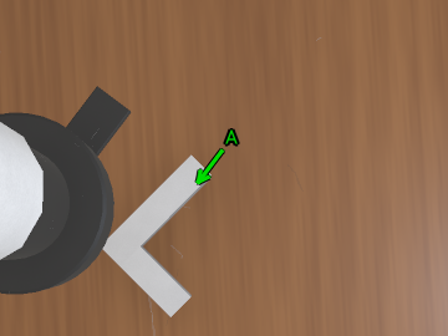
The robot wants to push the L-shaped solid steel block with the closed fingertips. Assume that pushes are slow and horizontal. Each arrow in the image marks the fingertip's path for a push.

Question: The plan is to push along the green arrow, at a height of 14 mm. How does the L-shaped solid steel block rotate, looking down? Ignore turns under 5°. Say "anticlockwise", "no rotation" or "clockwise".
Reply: no rotation
